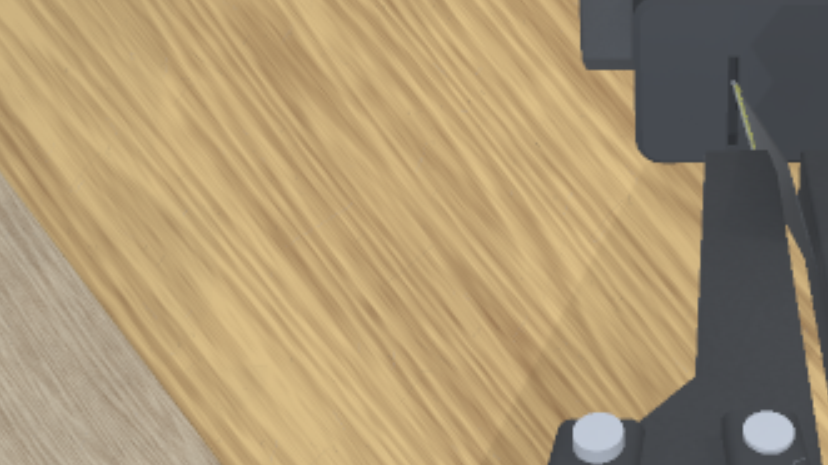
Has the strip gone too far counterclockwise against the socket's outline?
Yes

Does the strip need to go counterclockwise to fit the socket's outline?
No

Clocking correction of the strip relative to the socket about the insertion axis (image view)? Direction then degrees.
CW 16 deg

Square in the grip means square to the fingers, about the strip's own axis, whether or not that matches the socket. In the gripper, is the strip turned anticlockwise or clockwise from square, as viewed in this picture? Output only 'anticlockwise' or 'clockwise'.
anticlockwise

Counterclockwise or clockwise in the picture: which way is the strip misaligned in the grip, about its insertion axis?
counterclockwise

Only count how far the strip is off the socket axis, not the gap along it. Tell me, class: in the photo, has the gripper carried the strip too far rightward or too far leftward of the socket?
It has carried it too far rightward.

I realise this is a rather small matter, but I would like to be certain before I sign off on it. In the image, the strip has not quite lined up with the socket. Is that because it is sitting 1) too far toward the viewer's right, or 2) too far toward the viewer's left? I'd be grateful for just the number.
1

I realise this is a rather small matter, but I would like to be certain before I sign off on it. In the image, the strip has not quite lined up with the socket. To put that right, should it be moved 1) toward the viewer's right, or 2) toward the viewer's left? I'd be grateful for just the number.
2

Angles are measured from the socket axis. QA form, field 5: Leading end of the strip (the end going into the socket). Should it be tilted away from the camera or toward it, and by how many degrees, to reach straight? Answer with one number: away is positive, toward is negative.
-17°

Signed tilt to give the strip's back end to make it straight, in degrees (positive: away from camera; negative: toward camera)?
+17°

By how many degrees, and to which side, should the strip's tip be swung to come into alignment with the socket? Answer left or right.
6 degrees, right
